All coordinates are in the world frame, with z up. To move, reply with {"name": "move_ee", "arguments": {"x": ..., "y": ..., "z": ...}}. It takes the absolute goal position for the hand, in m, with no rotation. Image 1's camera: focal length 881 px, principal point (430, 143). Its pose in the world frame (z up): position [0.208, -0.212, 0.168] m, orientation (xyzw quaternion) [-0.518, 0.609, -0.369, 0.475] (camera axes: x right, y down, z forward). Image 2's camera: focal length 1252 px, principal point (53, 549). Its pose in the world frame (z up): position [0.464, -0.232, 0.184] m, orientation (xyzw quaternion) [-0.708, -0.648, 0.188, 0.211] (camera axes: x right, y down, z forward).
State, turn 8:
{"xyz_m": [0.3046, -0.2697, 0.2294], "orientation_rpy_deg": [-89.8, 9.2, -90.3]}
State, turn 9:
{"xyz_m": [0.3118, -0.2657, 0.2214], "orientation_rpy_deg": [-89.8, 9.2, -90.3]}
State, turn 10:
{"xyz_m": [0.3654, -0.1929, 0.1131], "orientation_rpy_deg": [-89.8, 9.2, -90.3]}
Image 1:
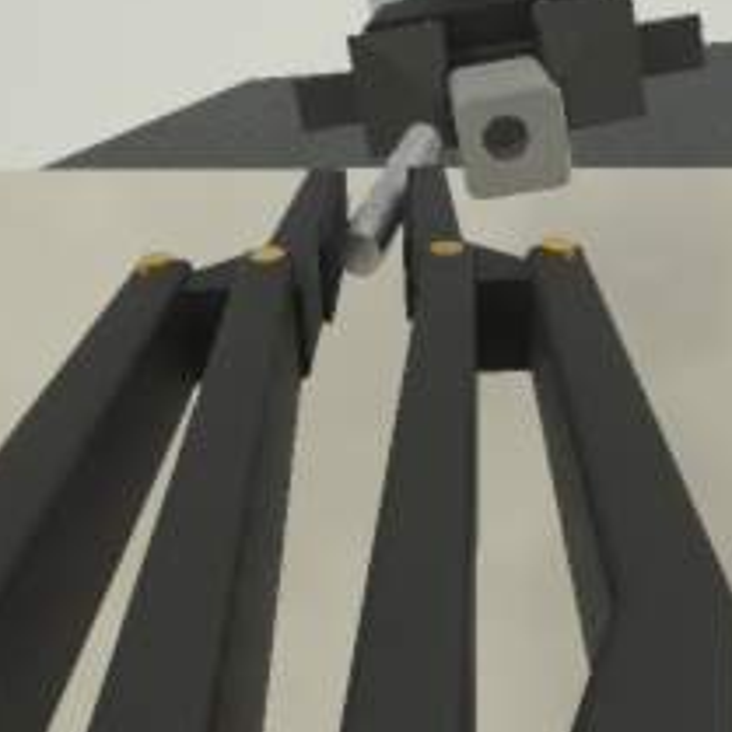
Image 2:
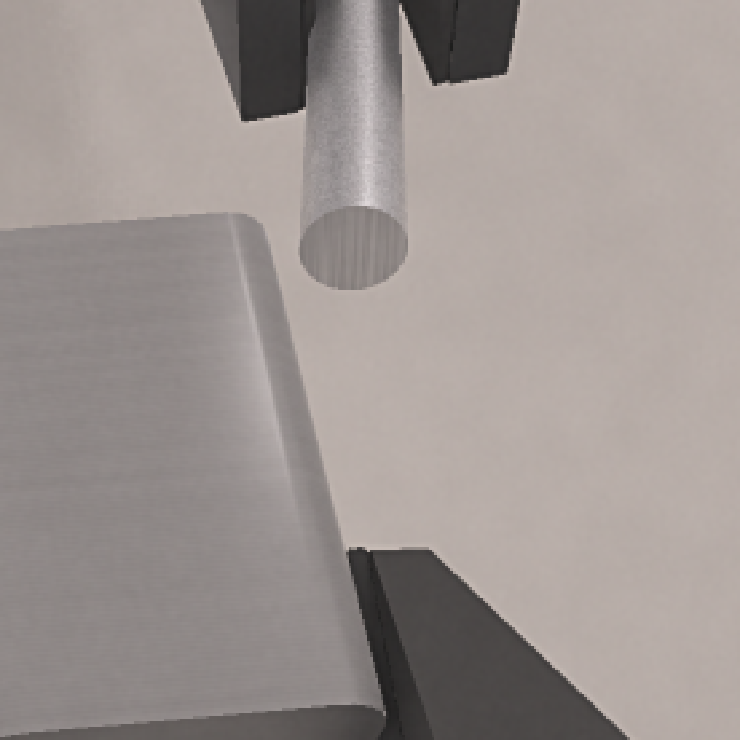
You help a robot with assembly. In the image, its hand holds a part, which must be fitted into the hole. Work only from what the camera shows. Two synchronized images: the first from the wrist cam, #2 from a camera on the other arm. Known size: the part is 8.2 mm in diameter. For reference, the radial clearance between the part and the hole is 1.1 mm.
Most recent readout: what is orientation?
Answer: [-89.8, 9.2, -90.3]
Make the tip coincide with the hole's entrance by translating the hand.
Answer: {"name": "move_ee", "arguments": {"x": 0.3671, "y": -0.2110, "z": 0.1095}}
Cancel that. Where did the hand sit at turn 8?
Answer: [0.3046, -0.2697, 0.2294]
